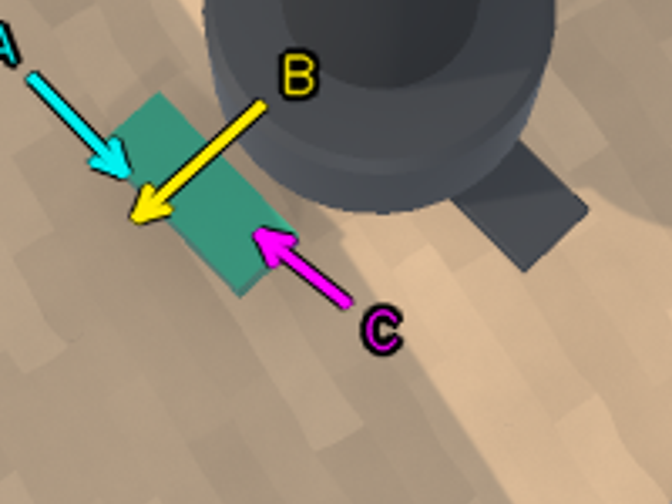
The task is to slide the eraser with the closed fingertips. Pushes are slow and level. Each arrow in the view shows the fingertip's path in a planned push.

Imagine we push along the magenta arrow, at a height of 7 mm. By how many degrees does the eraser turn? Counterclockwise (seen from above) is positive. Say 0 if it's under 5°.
0
